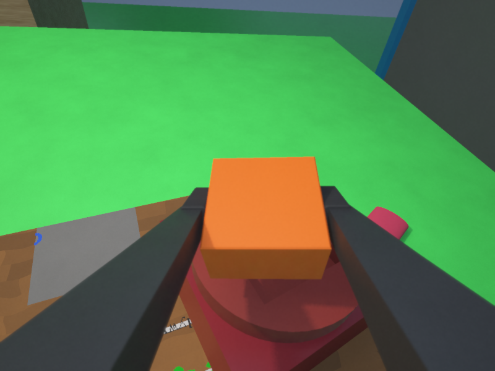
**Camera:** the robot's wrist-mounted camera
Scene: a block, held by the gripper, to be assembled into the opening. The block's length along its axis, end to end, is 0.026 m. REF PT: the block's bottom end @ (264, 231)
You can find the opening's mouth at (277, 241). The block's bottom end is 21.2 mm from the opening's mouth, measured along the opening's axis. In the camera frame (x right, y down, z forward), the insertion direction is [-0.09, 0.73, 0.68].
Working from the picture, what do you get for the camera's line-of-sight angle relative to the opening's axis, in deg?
37°
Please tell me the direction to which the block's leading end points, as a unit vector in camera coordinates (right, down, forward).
[0.05, 0.65, 0.75]
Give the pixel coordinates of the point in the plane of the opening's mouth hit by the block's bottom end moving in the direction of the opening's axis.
(259, 257)
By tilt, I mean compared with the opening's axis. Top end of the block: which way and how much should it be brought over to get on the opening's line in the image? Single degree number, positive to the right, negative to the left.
6°
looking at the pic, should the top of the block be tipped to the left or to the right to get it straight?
right
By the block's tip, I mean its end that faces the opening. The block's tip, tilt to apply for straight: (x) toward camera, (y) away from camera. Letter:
x
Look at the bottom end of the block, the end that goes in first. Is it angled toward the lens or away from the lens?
away
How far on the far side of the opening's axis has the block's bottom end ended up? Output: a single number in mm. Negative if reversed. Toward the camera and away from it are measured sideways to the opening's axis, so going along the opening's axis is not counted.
-12.7
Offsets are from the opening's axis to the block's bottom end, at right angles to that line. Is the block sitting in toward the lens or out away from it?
in
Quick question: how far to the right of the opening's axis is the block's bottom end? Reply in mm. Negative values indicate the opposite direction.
-7.3
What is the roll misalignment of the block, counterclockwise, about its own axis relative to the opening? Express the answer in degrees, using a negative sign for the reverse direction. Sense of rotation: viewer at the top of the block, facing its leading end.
-32
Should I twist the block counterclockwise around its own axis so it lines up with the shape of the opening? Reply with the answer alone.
Yes
